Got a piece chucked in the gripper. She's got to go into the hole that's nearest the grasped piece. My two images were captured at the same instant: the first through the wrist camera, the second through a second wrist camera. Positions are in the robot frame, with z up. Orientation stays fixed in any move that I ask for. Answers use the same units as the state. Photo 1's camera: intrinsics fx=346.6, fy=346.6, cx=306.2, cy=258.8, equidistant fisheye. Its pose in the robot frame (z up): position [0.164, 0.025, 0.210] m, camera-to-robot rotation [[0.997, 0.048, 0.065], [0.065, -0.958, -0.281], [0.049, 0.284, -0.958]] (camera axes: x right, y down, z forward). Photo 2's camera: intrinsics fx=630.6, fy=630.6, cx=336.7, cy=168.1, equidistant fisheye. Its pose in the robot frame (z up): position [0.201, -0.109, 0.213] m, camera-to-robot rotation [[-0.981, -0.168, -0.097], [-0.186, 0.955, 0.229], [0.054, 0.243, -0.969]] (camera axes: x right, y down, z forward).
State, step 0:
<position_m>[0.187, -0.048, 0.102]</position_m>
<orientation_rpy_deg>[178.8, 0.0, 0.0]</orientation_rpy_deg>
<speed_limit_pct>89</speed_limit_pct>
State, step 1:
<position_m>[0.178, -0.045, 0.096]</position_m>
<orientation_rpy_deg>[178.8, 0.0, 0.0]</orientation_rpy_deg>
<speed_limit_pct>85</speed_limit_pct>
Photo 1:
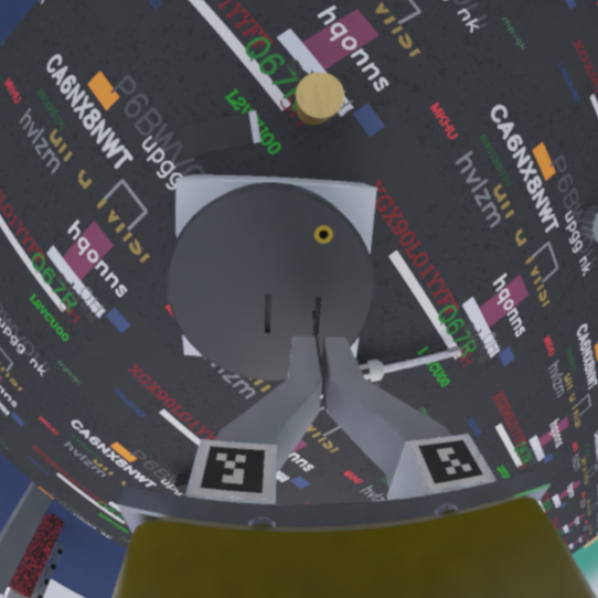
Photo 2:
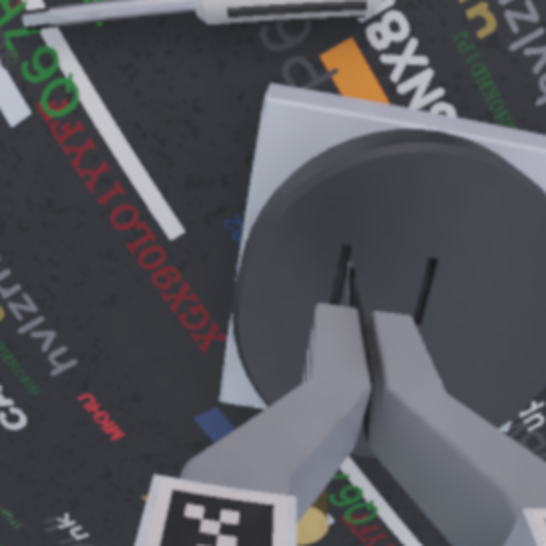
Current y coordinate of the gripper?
-0.045 m
